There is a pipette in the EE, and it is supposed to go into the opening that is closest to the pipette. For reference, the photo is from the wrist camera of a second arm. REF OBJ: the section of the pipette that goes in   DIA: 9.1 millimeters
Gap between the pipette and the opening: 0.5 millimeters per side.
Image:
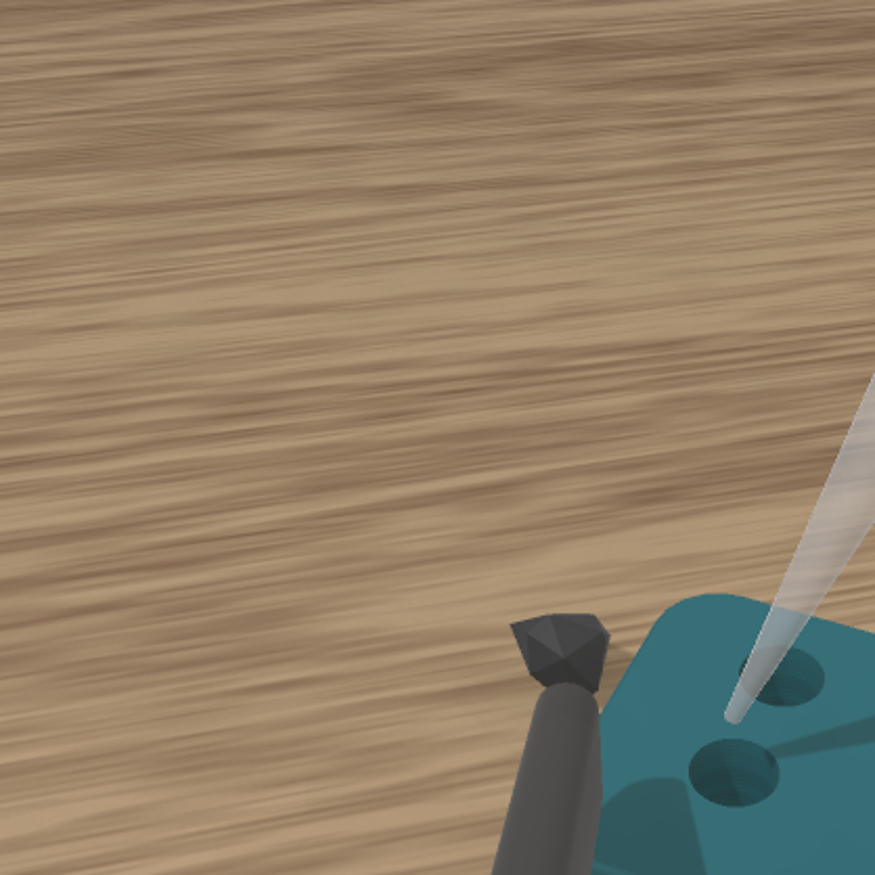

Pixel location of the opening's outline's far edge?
(736, 738)
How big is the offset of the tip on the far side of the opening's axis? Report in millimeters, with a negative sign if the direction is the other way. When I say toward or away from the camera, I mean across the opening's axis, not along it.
1
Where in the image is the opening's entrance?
(734, 772)
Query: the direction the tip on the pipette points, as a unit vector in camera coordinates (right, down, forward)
[-0.38, 0.69, 0.61]
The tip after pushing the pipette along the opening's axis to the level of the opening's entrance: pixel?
(728, 765)
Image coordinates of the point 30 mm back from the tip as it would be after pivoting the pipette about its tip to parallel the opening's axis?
(746, 493)
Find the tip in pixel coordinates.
(732, 717)
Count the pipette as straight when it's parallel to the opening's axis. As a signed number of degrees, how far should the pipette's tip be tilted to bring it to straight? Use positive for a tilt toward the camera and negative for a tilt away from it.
-6°
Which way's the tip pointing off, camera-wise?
Toward the camera.
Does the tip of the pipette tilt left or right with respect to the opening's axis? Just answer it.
Left
